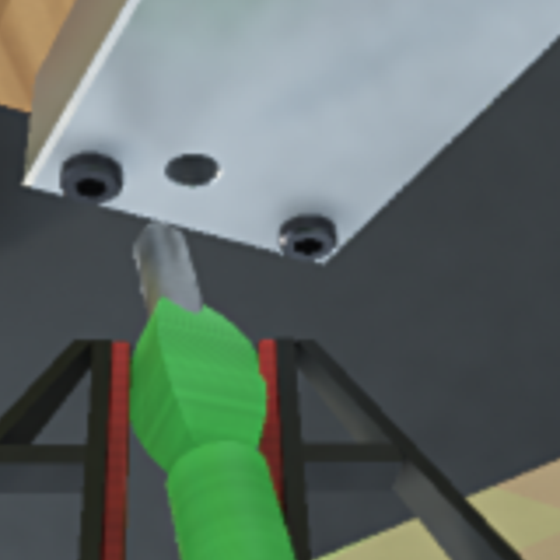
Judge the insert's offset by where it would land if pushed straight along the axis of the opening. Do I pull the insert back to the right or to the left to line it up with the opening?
right

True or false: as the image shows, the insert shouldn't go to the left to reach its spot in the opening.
True

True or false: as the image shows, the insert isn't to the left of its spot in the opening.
False

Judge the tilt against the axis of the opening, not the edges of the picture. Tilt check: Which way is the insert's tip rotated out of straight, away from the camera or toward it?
The tip is rotated 20° away from the camera.

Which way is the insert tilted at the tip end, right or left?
Left

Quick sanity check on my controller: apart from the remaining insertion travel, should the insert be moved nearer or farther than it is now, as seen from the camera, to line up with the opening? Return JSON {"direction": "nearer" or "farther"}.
{"direction": "nearer"}

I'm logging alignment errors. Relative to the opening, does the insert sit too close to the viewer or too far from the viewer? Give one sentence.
It sits too far from the viewer.

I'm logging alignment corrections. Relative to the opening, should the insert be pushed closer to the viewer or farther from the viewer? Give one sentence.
It should be pushed closer to the viewer.
